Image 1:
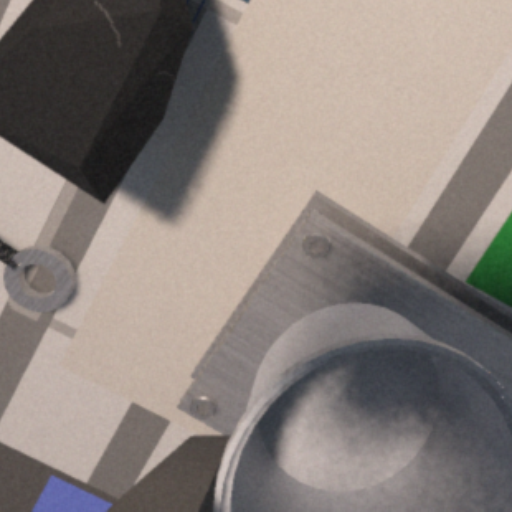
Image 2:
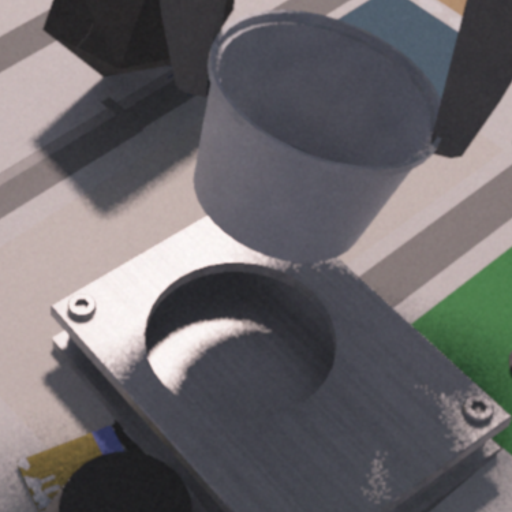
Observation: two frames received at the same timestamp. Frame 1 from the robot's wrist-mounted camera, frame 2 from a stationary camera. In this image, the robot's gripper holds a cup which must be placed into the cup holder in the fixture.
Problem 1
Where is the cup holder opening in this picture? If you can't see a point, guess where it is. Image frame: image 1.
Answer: (349, 388)

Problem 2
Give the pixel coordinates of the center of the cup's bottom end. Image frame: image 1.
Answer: (349, 398)

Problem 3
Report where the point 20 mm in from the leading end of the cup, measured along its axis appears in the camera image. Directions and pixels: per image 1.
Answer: (366, 452)

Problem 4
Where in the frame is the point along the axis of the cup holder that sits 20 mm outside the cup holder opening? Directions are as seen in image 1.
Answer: (345, 444)

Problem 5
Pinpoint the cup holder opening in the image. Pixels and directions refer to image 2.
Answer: (240, 336)

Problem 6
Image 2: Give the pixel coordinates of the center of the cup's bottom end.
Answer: (278, 198)

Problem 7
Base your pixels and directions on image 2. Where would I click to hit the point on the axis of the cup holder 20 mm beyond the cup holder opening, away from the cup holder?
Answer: (245, 284)

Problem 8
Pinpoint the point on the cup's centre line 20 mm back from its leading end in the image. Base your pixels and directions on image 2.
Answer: (307, 132)

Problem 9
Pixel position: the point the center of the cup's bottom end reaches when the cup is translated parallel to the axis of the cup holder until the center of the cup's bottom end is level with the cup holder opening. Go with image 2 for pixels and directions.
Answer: (268, 278)

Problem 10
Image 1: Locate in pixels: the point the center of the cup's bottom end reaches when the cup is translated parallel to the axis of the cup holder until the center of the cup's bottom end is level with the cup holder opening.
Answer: (354, 322)

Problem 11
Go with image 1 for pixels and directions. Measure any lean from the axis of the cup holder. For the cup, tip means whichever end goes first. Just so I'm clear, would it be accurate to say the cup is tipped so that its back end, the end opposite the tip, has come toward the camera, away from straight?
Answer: Yes

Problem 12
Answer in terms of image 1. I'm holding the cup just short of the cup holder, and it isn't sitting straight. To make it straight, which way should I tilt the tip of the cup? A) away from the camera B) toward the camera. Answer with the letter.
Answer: B

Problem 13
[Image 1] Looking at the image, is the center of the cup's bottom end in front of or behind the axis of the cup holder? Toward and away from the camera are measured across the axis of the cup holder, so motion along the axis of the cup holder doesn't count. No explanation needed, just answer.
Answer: in front

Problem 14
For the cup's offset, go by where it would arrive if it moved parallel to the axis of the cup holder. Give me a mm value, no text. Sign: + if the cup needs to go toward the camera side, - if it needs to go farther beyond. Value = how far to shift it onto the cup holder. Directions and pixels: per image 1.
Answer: -19.2

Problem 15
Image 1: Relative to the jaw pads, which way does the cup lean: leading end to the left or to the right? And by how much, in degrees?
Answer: 11 degrees left

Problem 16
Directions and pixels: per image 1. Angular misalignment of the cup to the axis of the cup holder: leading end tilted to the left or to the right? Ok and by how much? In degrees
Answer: 11 degrees left
